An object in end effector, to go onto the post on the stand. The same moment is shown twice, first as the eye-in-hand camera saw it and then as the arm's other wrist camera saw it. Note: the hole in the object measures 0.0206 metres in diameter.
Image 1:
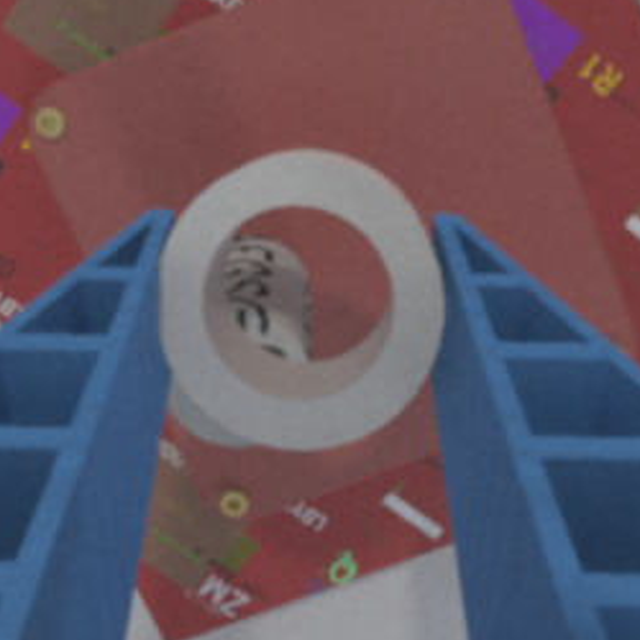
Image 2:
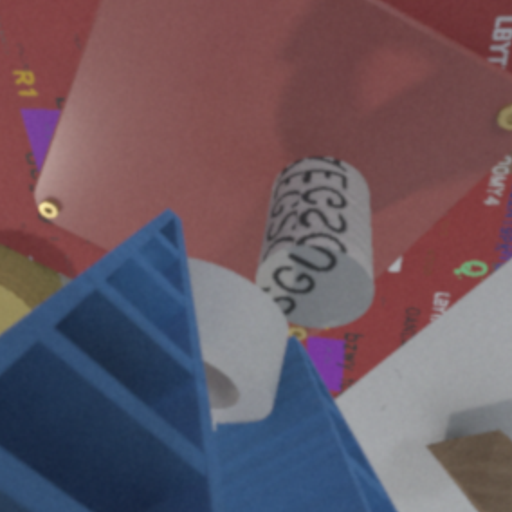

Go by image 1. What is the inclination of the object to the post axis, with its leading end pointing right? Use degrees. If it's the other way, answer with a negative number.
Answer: 6

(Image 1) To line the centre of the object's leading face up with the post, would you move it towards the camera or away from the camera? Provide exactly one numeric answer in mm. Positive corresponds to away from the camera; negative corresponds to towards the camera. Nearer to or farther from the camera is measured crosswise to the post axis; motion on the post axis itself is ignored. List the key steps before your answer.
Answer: Image 1: leading end at (307, 276), post at (235, 378)
Image 2: leading end at (200, 309), post at (313, 288)
Let g be the gap along the axis, d the offset away from image 1's camera, and s the offset to the right in image 1
s ≈ 7.7 mm
In image 1 it looks -12.8 mm out along the axis: 0.51 g + 0.86 d - 0.06 s = -12.8
In image 2 it looks 5.6 mm out along the axis: 0.72 g - 0.37 d - 0.58 s = 5.6
Solving: g = 5.1 mm, d = -17.3 mm
=> 17.3

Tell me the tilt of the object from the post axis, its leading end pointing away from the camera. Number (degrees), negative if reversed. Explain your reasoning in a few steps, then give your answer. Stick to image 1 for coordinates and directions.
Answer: Leading end at (307, 276)
10 mm back along its center line: (299, 296)
If it were straight, that would be at (306, 314)
The difference has a component of 16.1 px towards the camera
At about 8.58 px/mm, that's 16.1 / 8.58 = 1.9 mm
Its tail end leans asin(1.9 / 10) = 11° that way, so its leading end points away from the camera
=> 11
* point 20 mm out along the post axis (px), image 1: (218, 480)
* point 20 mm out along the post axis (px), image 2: (305, 393)
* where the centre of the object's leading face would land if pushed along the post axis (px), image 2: (206, 288)
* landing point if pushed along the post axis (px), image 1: (307, 260)

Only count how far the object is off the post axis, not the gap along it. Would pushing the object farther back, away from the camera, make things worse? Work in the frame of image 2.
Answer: Yes

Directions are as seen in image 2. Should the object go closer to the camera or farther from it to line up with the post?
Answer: Closer
